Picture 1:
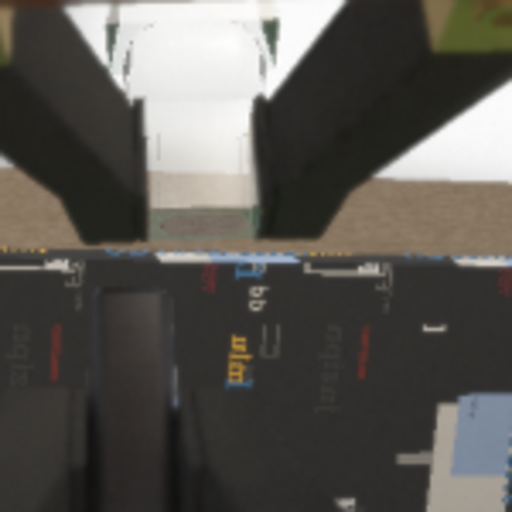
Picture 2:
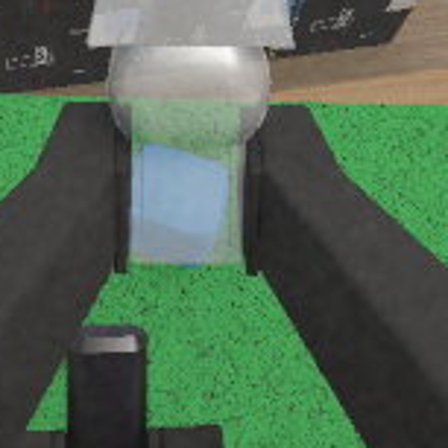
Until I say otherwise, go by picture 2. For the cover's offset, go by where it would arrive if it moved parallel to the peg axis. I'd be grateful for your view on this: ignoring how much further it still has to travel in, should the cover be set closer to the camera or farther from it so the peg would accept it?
closer
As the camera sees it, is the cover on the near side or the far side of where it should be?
the far side
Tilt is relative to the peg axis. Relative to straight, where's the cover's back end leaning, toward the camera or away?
It's leaning away from the camera.
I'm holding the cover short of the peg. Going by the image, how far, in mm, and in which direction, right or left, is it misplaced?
10 mm, right
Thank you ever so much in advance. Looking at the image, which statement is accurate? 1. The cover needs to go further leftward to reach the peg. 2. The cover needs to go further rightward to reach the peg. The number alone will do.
1
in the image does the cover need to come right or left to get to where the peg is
left
